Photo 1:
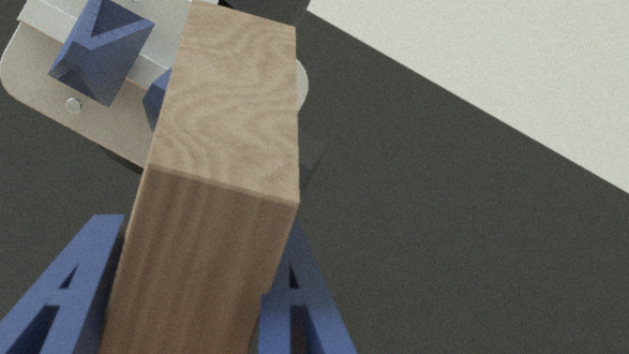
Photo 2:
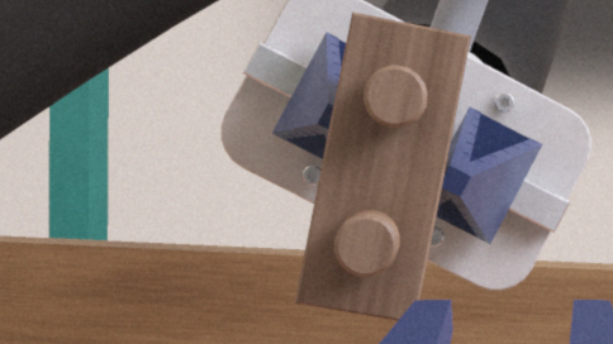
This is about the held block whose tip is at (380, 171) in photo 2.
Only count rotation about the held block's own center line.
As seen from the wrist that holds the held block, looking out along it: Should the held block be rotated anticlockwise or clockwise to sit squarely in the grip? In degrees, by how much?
Anticlockwise, 16.7°
